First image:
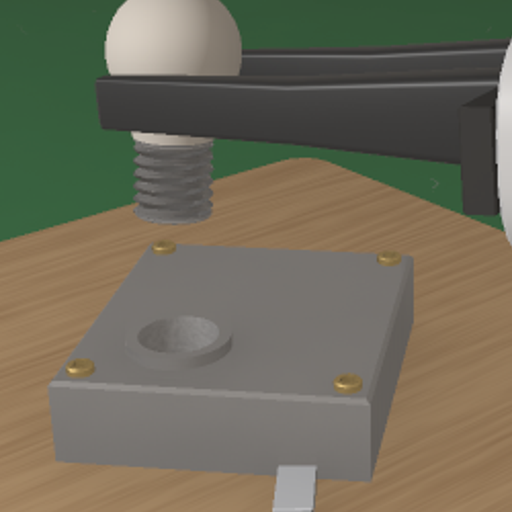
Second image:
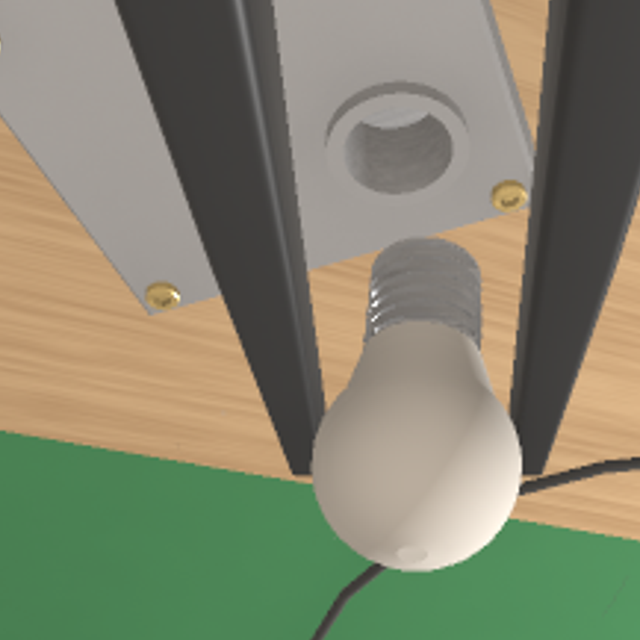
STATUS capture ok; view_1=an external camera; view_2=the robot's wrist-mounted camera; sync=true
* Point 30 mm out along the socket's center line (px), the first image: (169, 208)
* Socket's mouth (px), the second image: (398, 152)

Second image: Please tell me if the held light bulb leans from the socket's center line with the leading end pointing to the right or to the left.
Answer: Right

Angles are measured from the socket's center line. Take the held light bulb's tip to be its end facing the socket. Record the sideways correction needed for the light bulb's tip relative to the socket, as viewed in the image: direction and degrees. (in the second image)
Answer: Left, 6.8°
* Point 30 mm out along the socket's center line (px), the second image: (412, 286)
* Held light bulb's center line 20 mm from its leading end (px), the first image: (173, 122)
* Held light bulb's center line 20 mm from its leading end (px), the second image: (421, 378)
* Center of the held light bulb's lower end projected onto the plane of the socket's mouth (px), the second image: (410, 141)
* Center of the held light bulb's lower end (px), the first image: (173, 214)

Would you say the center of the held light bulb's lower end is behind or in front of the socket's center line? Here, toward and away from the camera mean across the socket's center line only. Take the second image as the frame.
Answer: In front

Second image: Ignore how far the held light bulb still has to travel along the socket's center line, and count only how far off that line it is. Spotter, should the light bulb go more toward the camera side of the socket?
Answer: No

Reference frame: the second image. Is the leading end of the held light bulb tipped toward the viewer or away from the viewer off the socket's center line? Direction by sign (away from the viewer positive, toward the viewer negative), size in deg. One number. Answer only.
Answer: 0.8

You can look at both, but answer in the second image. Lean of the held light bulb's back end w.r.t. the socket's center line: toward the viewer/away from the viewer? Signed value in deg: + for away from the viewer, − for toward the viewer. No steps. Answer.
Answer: -0.8
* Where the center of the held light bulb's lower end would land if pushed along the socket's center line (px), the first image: (182, 339)
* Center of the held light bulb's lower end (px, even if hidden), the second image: (426, 274)
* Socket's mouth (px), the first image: (178, 334)

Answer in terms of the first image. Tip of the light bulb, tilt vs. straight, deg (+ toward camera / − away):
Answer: 5.5°
